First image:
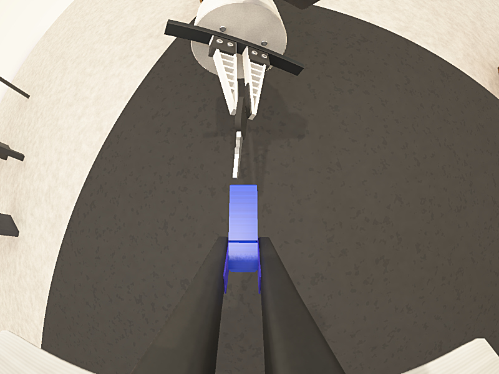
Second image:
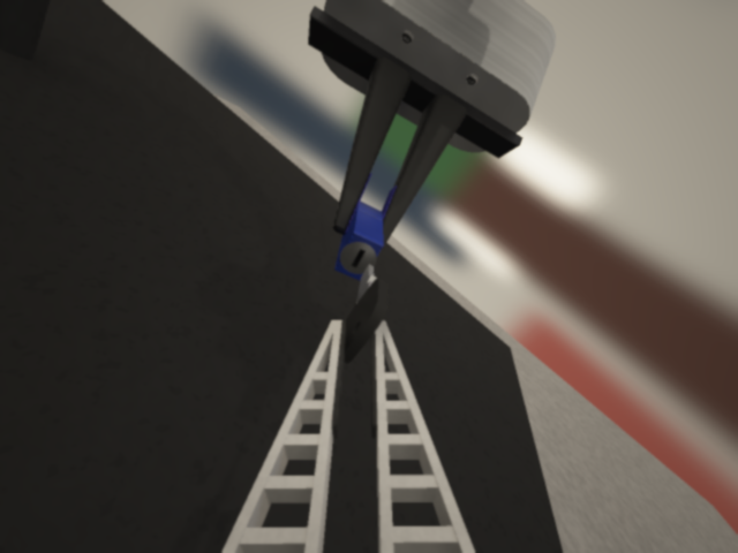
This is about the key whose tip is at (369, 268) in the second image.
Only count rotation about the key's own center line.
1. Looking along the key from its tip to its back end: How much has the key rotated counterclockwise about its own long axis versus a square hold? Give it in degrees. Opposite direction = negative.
32
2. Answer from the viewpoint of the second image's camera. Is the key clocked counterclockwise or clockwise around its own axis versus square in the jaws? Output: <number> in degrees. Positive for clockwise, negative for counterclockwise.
32
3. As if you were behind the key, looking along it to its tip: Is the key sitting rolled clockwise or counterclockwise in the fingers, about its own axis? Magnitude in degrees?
clockwise, 32°
